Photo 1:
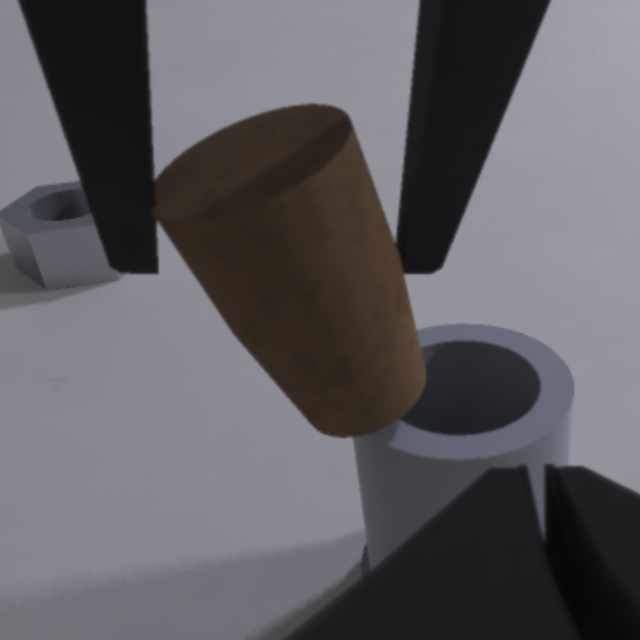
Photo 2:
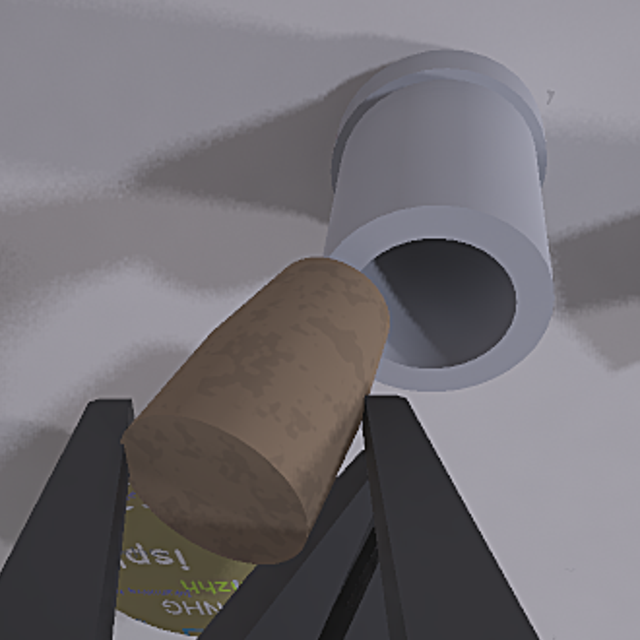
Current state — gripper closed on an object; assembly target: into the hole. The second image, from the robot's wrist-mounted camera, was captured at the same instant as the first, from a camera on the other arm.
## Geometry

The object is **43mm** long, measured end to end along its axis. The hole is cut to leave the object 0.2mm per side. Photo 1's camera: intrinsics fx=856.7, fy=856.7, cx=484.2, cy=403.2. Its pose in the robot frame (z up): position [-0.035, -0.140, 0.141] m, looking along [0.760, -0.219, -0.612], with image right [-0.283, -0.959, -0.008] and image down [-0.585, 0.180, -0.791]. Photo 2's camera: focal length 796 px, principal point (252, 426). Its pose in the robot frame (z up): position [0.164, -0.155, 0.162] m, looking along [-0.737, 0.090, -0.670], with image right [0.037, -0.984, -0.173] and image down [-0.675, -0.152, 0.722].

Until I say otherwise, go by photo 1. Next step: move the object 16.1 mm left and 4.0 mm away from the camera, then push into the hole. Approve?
Not yet. That move goes the wrong way. Swing the object's tail end 15° right and 4° away from the camera, pivoting on its leading end. Move the object 16.1 mm right and 4.0 mm away from the camera. Then push it straight in.
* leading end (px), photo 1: (366, 391)
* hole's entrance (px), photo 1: (461, 384)
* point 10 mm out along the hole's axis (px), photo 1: (459, 335)
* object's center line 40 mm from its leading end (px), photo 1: (259, 179)
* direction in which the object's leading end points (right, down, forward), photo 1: [0.27, 0.70, 0.66]
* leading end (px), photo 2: (330, 311)
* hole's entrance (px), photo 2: (430, 308)
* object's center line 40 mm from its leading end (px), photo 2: (221, 478)
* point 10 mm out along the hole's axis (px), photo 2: (429, 347)
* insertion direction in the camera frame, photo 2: [0.17, -0.72, 0.67]
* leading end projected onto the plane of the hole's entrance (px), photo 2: (332, 299)
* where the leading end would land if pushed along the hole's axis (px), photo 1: (367, 405)
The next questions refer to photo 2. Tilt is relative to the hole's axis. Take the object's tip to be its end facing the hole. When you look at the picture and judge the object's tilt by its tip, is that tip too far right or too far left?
The tip is too far right.
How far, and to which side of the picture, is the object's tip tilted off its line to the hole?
16° to the right
